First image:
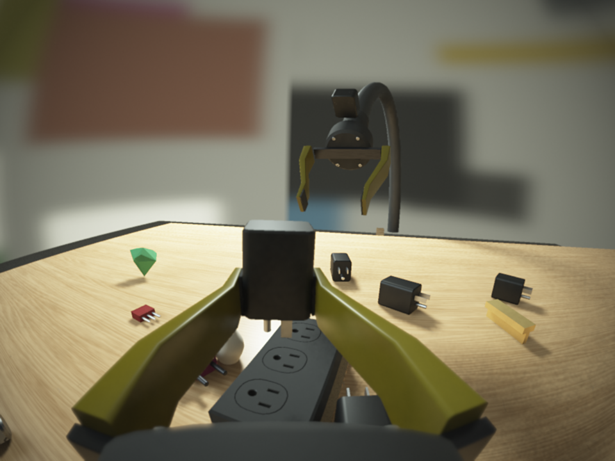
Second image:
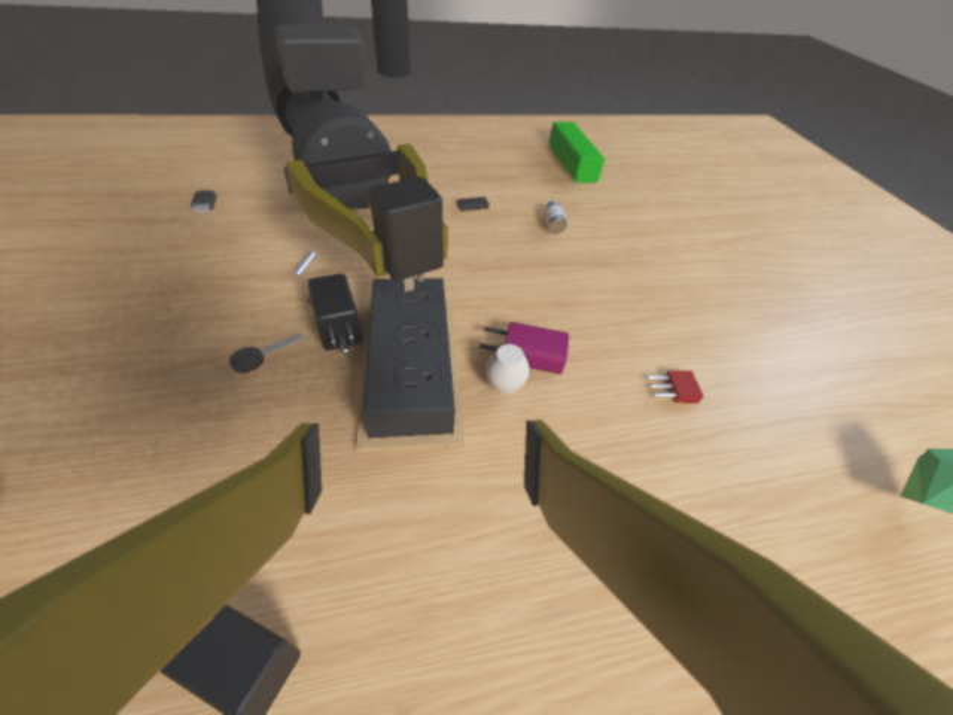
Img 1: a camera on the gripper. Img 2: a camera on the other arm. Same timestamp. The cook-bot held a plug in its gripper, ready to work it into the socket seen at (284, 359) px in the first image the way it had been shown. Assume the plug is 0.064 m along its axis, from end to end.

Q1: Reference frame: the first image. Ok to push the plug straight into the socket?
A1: Not yet. Turn the plug 22.8° clockwise, as seen from its back end. Shift the plug 4.3 mm right and 14.6 mm to the far side. Then guide it straight in.
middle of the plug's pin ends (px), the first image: (277, 331)
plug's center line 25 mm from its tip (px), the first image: (277, 294)
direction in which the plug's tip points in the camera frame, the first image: [-0.05, 0.98, 0.20]
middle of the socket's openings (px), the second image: (417, 334)
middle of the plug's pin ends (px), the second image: (412, 282)
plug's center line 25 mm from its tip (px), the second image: (410, 250)
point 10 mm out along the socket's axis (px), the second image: (416, 323)
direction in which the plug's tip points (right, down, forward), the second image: [-0.04, 0.66, 0.75]
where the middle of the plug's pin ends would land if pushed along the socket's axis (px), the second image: (414, 319)
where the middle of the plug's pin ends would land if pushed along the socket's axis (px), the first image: (279, 372)
